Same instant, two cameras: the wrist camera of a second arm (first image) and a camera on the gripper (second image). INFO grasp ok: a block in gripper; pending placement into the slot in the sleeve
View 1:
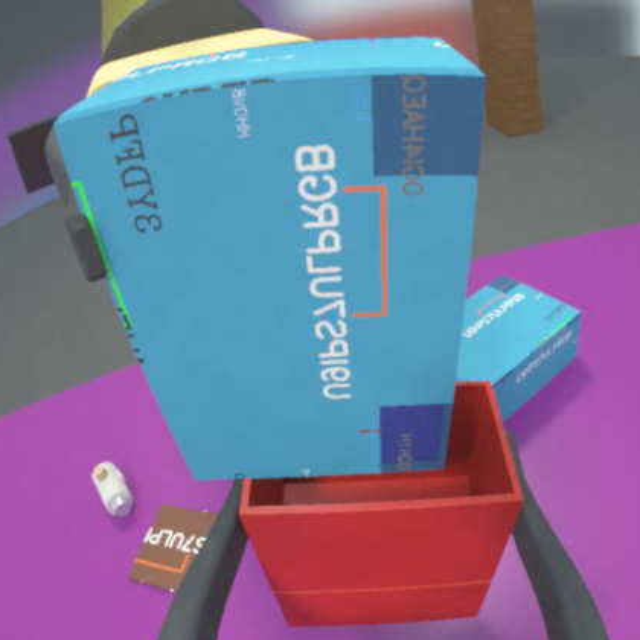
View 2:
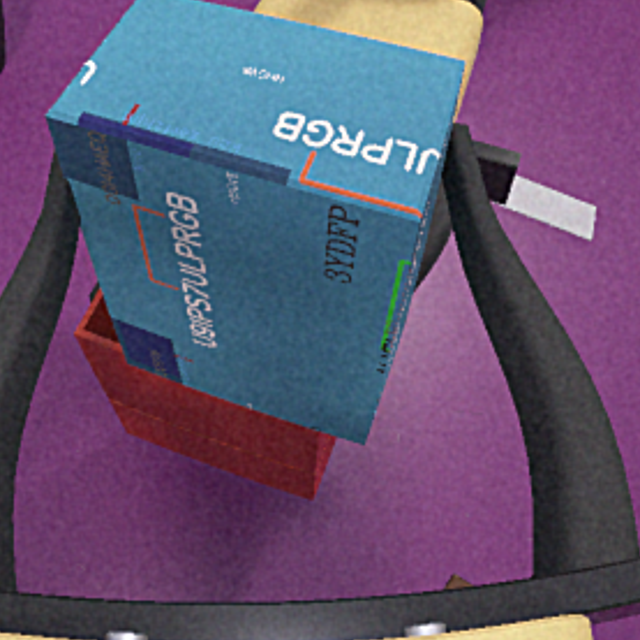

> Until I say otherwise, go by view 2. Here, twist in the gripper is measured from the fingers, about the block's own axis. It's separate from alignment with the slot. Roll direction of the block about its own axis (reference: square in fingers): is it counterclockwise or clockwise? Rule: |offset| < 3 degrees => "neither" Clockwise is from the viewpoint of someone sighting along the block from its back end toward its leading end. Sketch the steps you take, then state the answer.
Across its leading end, its midline runs from (161, 309) to (382, 381)
Square in the fingers, that would run from (150, 348) to (386, 341)
So it's rolled about 22° clockwise
Answer: Clockwise
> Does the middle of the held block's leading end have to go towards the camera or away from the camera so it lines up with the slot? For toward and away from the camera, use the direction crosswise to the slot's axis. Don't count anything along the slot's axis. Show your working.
View 2: leading end at (268, 346), slot at (222, 309)
View 1: leading end at (318, 421), slot at (377, 440)
Let g be the gap along the axis, d the offset away from view 2's camera, and s the offset to the right in view 2
s ≈ 10.2 mm
In view 2 it looks -10.9 mm out along the axis: 0.49 g + 0.87 d - 0.05 s = -10.9
In view 1 it looks 4.9 mm out along the axis: 0.65 g - 0.66 d - 0.38 s = 4.9
Solving: g = 0.9 mm, d = -12.4 mm
Answer: Away
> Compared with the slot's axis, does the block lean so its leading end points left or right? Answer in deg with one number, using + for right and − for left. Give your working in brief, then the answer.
Leading end at (268, 346)
50 mm back along its center line: (265, 225)
If it were straight, that would be at (260, 231)
The difference has a component of 6.0 px right
At about 5.23 px/mm, that's 6.0 / 5.23 = 1.1 mm
Its back end leans asin(1.1 / 50) = 1° that way, so its leading end points left
Answer: -1
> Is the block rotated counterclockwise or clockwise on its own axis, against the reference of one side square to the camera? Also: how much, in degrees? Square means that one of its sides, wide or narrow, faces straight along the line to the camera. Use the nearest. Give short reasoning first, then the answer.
Across its leading end, its midline runs from (161, 309) to (382, 381)
Square to the camera, that would run from (150, 348) to (386, 341)
So it's rolled about 22° clockwise
Answer: 22 degrees clockwise
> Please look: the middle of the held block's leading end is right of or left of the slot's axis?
Right
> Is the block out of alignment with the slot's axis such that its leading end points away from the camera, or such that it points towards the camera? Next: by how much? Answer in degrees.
2 degrees towards
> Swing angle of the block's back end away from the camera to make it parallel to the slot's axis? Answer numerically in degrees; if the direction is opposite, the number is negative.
-2
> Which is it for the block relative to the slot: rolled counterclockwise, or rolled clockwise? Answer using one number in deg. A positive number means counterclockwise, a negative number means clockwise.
0
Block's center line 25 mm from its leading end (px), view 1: (306, 348)
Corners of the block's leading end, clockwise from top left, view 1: (219, 382), (424, 371), (439, 468), (199, 479)
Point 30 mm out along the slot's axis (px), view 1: (376, 345)
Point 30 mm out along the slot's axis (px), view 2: (211, 244)
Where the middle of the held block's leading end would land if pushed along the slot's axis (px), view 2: (268, 348)
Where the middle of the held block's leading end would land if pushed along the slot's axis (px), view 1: (318, 424)
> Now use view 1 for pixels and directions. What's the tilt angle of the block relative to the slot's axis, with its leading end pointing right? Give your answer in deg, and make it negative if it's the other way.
1
